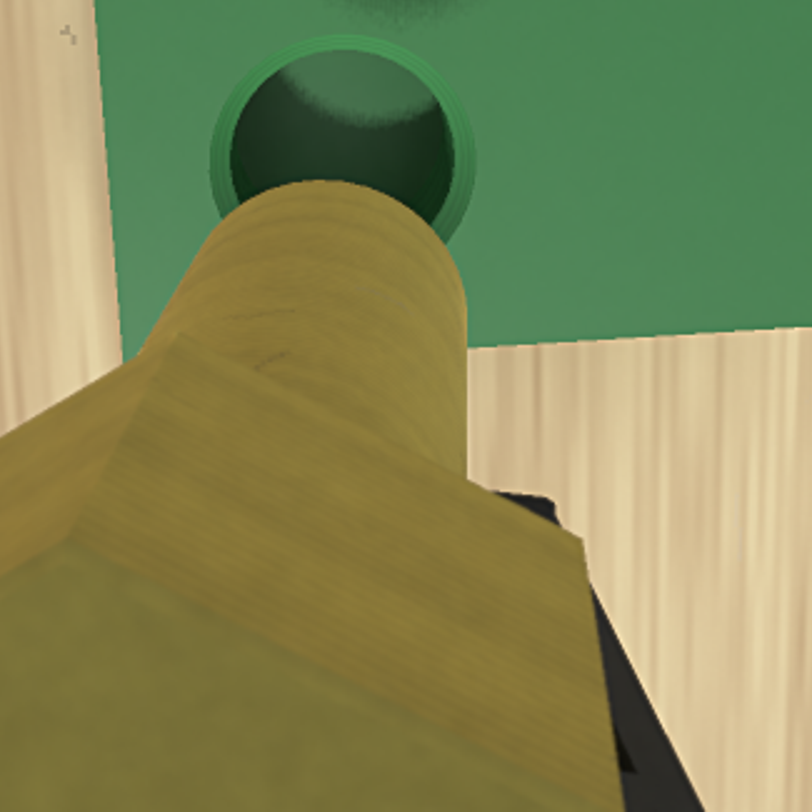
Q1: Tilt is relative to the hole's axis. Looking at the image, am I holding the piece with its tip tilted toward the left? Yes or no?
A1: No

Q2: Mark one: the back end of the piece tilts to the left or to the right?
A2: left

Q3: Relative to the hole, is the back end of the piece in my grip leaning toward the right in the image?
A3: No

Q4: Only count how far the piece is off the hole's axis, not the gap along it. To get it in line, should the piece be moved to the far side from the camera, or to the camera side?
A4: To the camera side, 4 mm.

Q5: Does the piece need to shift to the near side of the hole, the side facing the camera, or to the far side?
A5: near

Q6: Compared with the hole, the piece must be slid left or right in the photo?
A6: Right

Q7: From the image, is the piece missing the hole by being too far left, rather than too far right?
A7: Yes

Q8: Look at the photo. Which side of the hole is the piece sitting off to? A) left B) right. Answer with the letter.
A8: A
